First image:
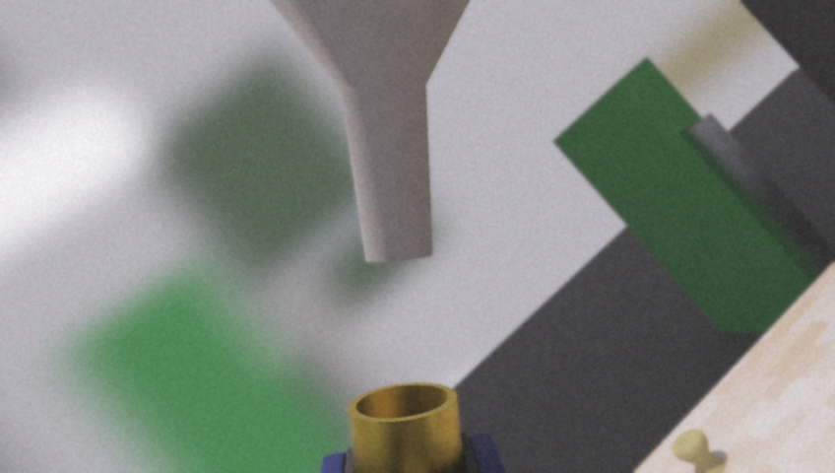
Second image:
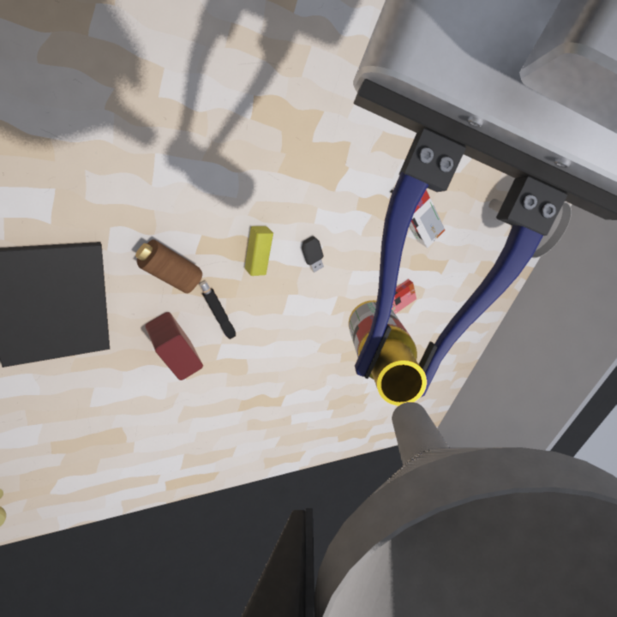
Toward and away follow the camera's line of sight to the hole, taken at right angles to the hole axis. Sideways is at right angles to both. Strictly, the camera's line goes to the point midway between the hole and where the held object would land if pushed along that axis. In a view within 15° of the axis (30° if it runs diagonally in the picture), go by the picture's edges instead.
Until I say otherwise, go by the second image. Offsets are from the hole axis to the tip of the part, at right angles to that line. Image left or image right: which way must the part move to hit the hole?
Image right
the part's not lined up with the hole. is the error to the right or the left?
to the left
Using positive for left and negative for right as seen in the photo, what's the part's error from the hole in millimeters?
+3 mm
